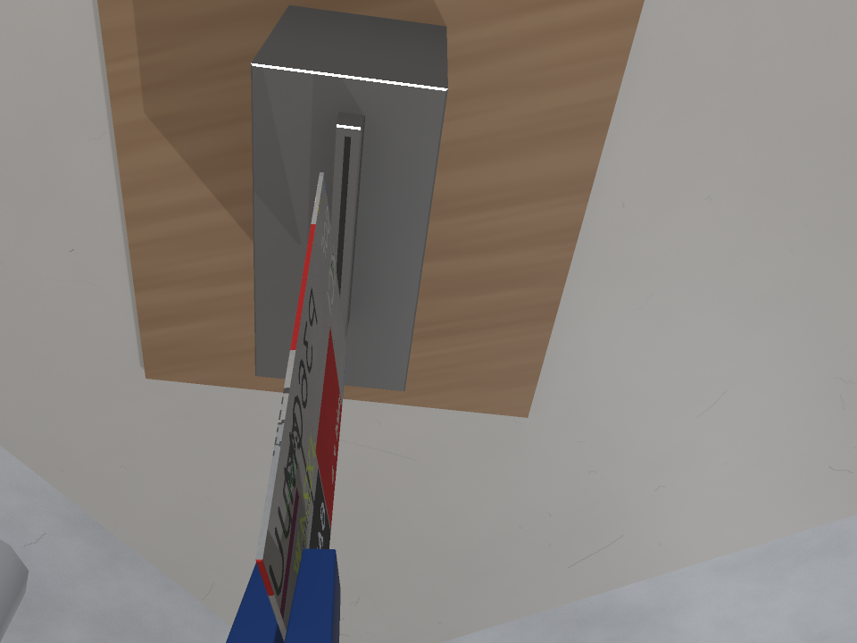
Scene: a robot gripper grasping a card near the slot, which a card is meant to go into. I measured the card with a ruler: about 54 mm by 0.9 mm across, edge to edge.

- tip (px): (334, 272)
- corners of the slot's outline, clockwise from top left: (344, 140), (350, 140), (338, 328), (332, 327)
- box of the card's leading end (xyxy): [320, 177, 346, 349]
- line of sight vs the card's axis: 41°
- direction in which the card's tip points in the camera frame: [-0.01, -0.70, 0.72]
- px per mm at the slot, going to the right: 4.1
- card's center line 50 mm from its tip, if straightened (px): (302, 425)
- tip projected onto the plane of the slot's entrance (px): (341, 242)
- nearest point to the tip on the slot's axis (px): (334, 272)
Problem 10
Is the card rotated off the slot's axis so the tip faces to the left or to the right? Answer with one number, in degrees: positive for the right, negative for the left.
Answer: -3
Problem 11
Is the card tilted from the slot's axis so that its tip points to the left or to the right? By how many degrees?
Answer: left, 3°
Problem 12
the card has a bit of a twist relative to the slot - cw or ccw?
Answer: ccw
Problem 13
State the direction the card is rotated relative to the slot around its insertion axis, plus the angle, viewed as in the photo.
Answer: counterclockwise, 8°
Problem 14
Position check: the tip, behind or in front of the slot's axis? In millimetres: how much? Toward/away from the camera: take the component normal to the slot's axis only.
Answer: behind, 0.1 mm
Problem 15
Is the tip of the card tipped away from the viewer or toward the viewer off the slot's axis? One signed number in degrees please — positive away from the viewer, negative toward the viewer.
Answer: -7
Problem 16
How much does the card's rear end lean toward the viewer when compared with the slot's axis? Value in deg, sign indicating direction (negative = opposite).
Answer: -7
